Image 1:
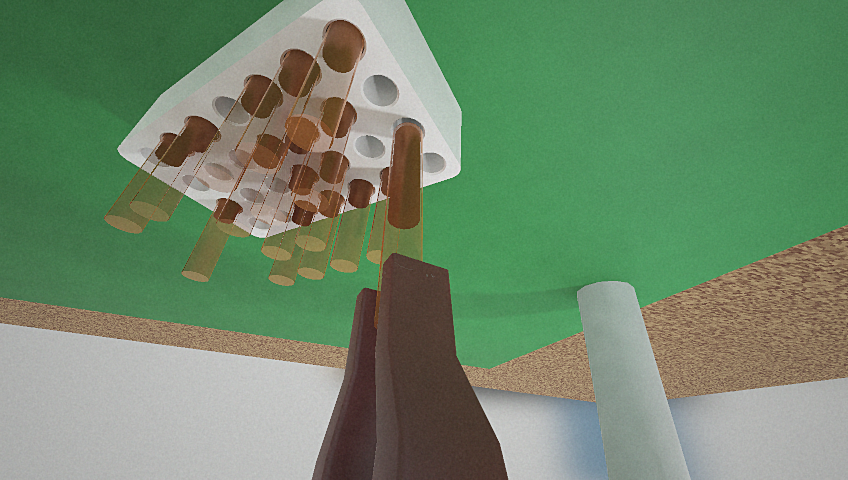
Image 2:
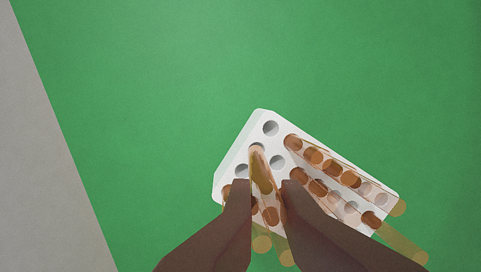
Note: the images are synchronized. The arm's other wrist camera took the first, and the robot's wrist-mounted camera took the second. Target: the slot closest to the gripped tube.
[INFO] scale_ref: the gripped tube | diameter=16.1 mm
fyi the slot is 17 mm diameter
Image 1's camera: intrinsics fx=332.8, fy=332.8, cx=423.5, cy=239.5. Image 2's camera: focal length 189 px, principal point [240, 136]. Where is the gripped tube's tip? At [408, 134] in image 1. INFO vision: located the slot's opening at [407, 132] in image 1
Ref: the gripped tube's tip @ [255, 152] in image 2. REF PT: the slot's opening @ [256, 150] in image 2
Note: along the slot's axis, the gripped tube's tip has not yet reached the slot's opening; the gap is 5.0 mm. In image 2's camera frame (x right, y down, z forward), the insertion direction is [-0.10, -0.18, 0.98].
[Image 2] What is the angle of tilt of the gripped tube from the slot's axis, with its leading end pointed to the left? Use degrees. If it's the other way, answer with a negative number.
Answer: -7.0

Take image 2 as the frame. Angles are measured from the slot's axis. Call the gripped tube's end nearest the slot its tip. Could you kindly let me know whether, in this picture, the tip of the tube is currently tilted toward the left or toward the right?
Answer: The tip is tilted toward the right.
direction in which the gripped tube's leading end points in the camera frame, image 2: [0.02, -0.17, 0.99]
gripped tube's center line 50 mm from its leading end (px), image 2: [259, 169]
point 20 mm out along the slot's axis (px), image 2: [260, 156]
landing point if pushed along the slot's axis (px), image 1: [408, 128]
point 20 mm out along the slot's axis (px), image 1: [404, 157]

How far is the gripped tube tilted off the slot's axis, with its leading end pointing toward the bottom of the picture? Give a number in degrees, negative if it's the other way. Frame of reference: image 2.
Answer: 0.8

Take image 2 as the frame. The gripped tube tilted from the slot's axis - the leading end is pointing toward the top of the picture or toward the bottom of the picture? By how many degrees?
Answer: down, 0.8°
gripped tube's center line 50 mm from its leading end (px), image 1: [404, 201]
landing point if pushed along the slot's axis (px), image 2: [254, 151]

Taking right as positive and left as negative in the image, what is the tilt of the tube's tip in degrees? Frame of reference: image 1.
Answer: -3.1°
